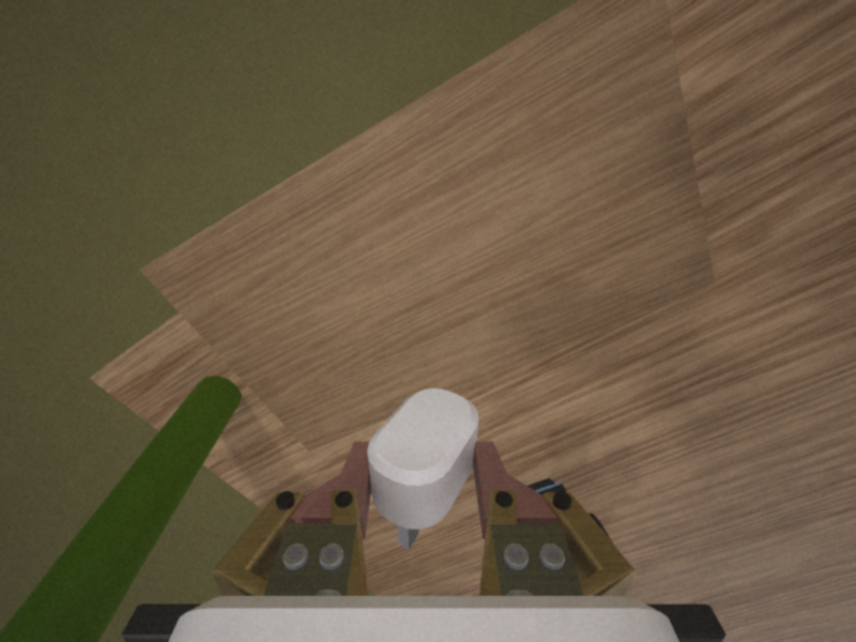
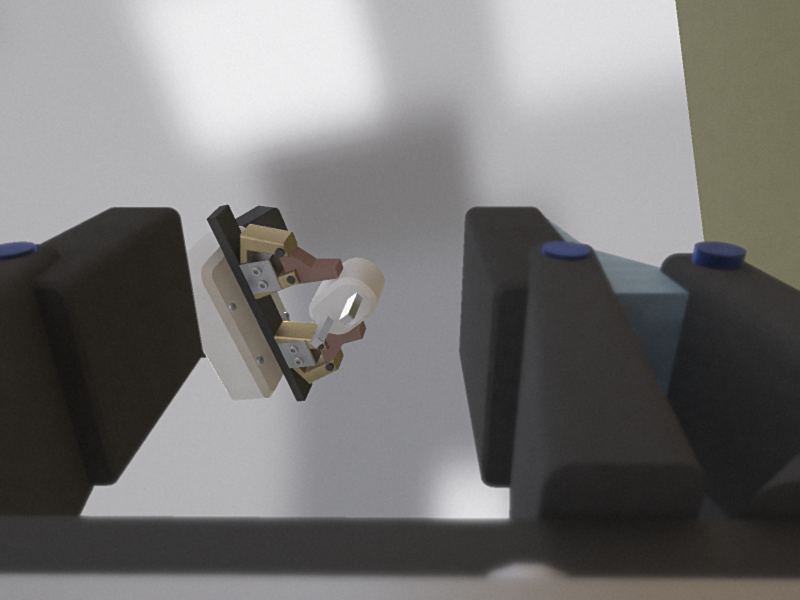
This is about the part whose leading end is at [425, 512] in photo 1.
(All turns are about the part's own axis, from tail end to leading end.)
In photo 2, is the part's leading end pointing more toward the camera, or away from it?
Toward
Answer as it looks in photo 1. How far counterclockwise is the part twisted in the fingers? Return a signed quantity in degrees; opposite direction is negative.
-30
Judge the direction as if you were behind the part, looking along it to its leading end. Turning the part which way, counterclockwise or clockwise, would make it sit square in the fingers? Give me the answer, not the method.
Counterclockwise
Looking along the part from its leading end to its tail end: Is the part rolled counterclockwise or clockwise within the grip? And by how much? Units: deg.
30° counterclockwise
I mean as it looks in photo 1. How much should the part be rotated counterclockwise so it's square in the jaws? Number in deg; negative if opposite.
30
